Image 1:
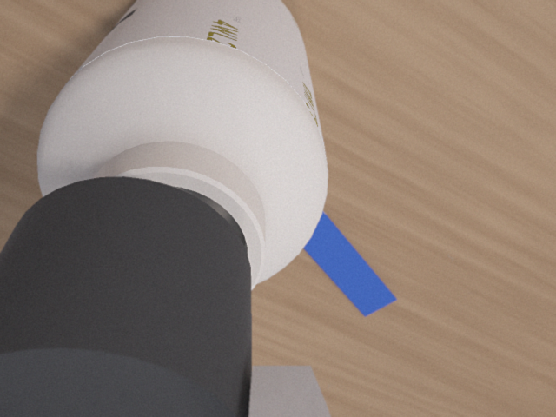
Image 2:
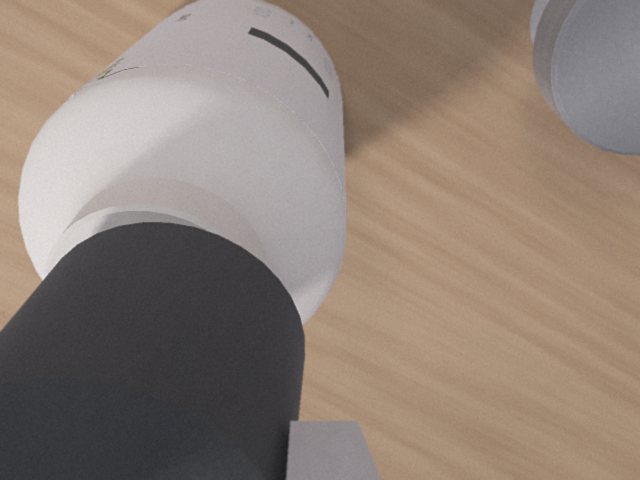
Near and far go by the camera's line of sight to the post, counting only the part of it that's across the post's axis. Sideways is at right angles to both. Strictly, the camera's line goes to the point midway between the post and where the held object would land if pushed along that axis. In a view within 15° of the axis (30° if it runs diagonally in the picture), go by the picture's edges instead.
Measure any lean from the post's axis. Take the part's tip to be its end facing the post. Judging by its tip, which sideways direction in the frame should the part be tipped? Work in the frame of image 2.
Left
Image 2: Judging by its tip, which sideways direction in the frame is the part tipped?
Right
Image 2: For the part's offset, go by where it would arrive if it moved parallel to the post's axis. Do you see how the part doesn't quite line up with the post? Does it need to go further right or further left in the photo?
It needs to go further left.
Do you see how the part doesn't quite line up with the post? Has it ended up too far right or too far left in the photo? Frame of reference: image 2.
It's ended up too far right.
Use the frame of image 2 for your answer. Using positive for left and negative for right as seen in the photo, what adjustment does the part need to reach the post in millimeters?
+4.5 mm
